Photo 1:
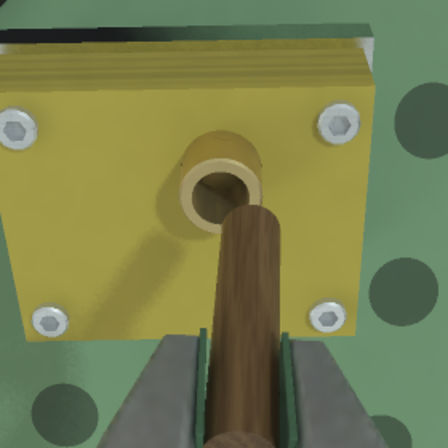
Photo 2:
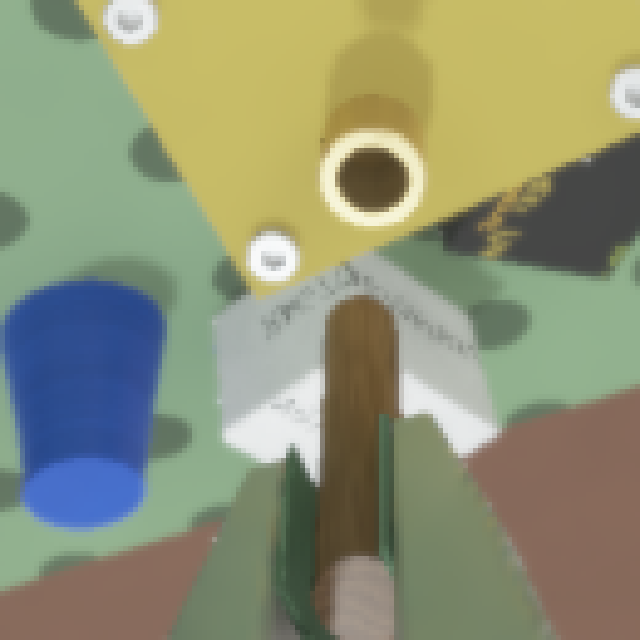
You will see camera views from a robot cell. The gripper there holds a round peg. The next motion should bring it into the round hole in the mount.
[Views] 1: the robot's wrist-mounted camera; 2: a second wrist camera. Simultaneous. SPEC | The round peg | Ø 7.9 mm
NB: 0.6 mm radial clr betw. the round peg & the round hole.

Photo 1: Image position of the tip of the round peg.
x=251, y=230
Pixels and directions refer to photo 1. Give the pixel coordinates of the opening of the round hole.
x=220, y=198
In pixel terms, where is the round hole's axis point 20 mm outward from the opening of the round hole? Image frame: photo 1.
x=219, y=266
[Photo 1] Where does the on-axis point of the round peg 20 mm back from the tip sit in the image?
x=246, y=321
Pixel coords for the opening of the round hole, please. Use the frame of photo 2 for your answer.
x=372, y=179
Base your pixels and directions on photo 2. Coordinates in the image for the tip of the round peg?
x=360, y=329
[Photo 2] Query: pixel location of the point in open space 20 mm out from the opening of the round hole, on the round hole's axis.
x=370, y=264
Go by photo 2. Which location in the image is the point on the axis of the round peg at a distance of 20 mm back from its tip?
x=361, y=436
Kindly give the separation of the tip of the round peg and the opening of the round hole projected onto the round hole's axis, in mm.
21 mm
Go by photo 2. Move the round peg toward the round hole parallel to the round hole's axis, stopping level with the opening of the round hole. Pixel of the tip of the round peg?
x=363, y=234
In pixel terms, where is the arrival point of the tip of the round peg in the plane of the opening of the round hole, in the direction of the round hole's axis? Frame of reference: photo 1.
x=248, y=162
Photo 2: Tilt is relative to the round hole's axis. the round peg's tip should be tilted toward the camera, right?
yes
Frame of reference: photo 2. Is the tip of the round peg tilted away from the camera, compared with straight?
Yes
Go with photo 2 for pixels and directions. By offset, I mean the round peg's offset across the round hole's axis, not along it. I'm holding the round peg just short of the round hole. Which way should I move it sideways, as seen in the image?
Right.
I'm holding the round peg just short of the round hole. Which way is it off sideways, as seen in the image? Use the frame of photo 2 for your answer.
Left.
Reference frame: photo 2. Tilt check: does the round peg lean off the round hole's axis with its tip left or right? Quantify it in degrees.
Left, 1°
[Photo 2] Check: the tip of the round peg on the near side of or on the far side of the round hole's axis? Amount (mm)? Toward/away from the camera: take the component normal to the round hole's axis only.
Far side, 7 mm
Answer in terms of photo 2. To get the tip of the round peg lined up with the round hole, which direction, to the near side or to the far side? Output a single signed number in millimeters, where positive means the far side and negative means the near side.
-7
